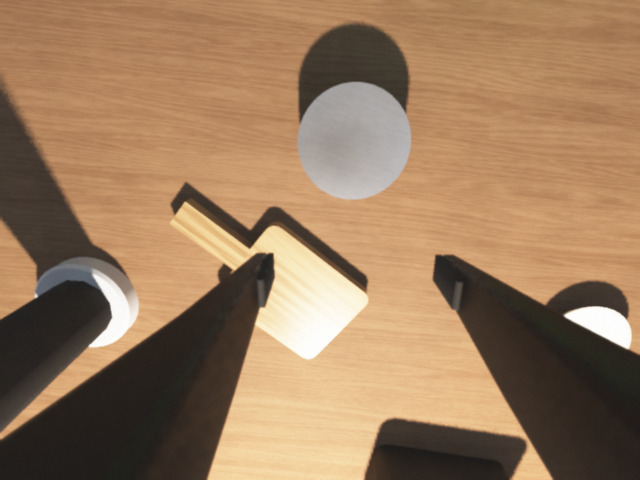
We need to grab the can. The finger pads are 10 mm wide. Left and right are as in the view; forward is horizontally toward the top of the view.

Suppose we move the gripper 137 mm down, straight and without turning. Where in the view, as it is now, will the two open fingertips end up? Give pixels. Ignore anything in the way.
[301, 190] and [378, 190]

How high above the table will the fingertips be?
54 mm

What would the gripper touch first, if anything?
Nothing

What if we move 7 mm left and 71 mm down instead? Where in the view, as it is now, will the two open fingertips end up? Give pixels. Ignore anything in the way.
[280, 213] and [382, 214]

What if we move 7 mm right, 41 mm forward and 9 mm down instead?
[293, 143] and [459, 144]

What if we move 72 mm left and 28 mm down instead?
[120, 237] and [248, 239]

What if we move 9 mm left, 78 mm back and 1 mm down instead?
[263, 428] and [392, 430]
